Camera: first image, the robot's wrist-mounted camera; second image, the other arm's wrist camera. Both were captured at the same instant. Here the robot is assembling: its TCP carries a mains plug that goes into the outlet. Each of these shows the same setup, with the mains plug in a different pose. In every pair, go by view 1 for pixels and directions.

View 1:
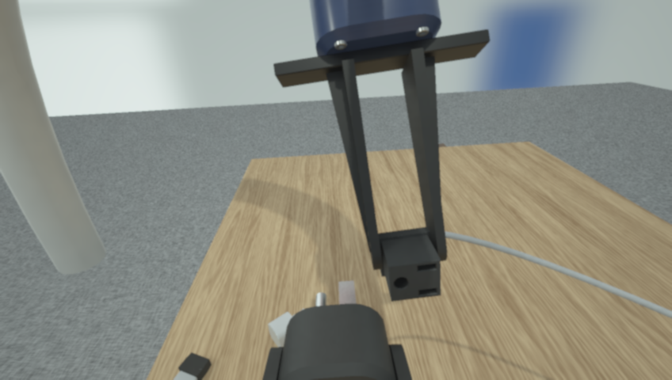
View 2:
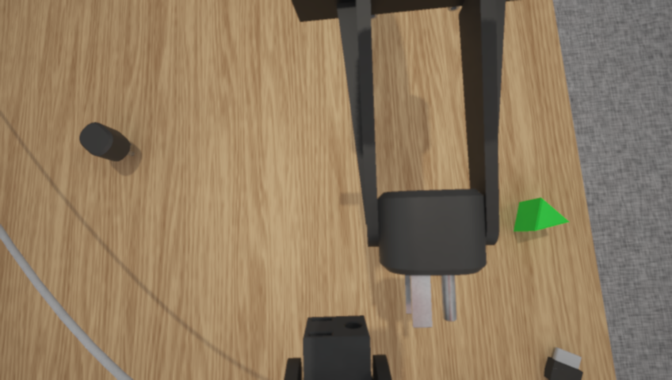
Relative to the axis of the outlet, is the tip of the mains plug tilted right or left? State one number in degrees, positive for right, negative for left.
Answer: 0
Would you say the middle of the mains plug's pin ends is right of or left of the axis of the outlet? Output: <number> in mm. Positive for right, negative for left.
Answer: -34.1
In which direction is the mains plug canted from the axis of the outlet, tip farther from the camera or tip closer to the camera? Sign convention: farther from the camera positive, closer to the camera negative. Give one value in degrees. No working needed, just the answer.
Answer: 0
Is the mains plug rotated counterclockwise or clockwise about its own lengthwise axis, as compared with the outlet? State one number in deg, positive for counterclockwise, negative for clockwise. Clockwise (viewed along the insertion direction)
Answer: -3
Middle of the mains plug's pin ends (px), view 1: [335, 295]
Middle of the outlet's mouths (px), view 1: [415, 281]
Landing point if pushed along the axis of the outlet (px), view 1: [335, 294]
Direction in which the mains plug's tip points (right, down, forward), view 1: [-0.02, -0.39, 0.92]

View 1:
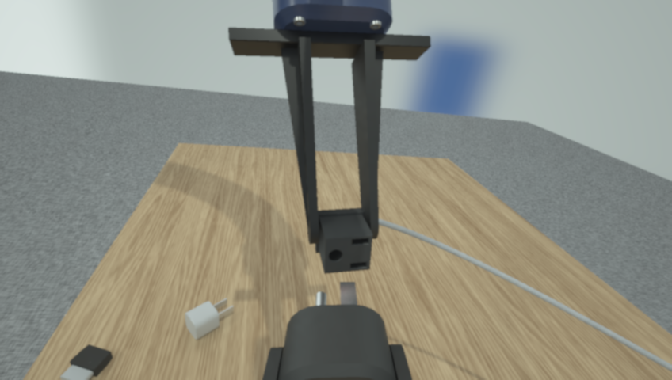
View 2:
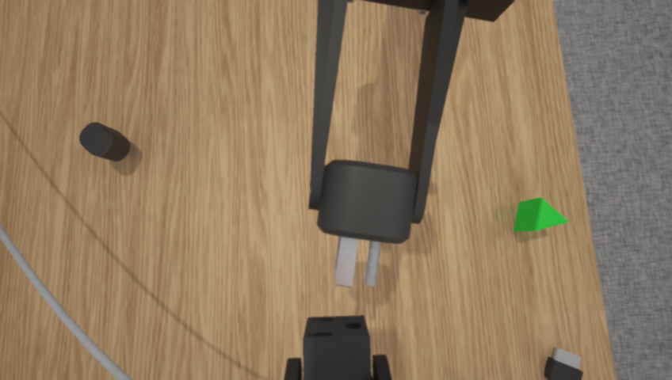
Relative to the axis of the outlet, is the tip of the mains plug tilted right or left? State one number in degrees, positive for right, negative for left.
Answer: 9
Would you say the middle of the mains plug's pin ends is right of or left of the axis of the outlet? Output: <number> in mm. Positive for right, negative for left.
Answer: -10.7
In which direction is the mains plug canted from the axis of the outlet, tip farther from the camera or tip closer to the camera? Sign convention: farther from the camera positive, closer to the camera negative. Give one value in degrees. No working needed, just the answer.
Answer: 3
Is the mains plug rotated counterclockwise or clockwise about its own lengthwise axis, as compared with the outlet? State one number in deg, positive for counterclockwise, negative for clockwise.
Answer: 3
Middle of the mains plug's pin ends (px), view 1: [335, 295]
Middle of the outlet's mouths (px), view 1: [348, 254]
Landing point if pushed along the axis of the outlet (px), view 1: [330, 278]
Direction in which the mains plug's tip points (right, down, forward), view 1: [-0.02, -0.39, 0.92]
